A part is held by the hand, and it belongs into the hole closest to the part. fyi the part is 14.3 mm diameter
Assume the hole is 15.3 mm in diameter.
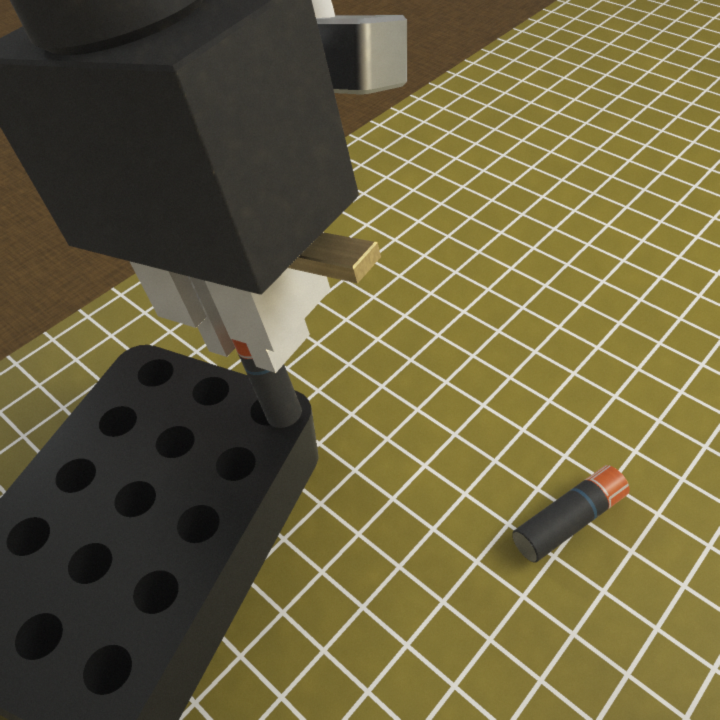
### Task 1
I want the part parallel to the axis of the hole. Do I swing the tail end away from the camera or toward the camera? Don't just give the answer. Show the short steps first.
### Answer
Lower end at (284, 414)
20 mm back along its center line: (270, 379)
If it were straight, that would be at (278, 383)
The difference has a component of 5.6 px away from the camera
At about 2.01 px/mm, that's 5.6 / 2.01 = 2.8 mm
Its tail end leans asin(2.8 / 20) = 8° that way, so its lower end points toward the camera
So: toward

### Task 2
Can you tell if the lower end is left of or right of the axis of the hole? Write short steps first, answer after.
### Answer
Lower end at (284, 414), hole at (269, 410)
Gap along the axis ≈ 1.4 mm
Pushed straight in, it lands at (285, 417)
Its miss has a component of 14.4 px right
Scale that way ≈ 2.5 px/mm
Offset = 14.4 / 2.5 = 5.8 mm
So: right

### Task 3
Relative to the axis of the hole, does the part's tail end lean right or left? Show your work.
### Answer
Lower end at (284, 414)
20 mm back along its center line: (270, 379)
If it were straight, that would be at (278, 383)
The difference has a component of 7.5 px left
At about 2.65 px/mm, that's 7.5 / 2.65 = 2.8 mm
Its tail end leans asin(2.8 / 20) = 8° that way, so its lower end points right
So: left

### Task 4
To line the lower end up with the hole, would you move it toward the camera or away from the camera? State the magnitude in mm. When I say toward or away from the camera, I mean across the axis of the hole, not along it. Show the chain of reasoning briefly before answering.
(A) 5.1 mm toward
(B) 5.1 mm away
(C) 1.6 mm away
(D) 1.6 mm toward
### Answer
Lower end at (284, 414), hole at (269, 410)
Gap along the axis ≈ 1.4 mm
Pushed straight in, it lands at (285, 417)
Its miss has a component of 10.1 px toward the camera
Scale that way ≈ 1.97 px/mm
Offset = 10.1 / 1.97 = 5.1 mm
So: B
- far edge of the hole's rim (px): (266, 395)
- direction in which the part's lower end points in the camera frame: [0.22, 0.72, 0.66]
